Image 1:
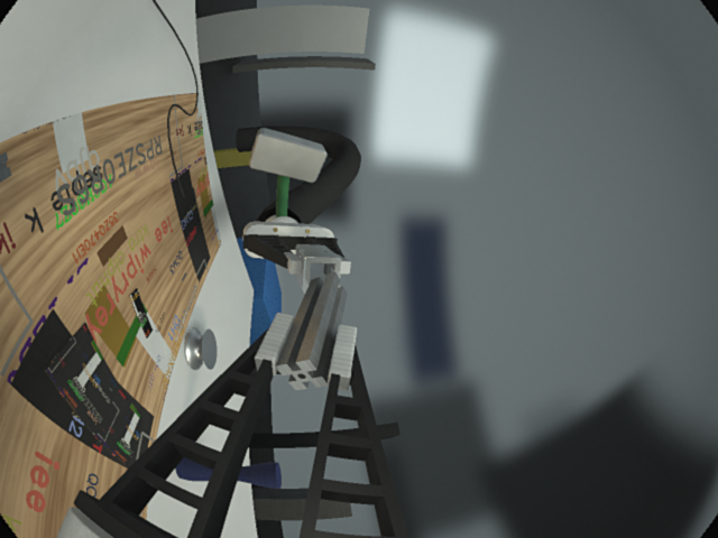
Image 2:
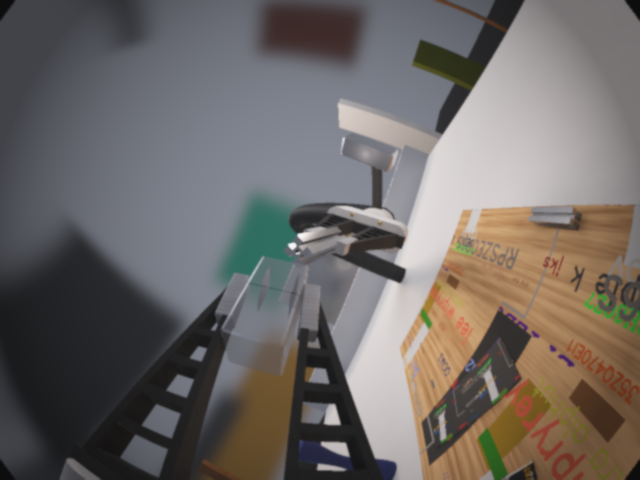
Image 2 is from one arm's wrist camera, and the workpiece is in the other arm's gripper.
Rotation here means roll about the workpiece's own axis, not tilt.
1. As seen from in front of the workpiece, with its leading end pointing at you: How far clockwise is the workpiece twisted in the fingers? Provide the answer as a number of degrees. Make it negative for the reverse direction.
31.4
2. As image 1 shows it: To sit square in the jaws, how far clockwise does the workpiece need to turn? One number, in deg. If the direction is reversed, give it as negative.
31.4
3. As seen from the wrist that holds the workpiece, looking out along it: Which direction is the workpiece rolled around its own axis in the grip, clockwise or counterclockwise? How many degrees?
counterclockwise, 31.4 degrees
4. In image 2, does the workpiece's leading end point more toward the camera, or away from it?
toward
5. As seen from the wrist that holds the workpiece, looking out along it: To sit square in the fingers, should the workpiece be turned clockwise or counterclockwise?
clockwise
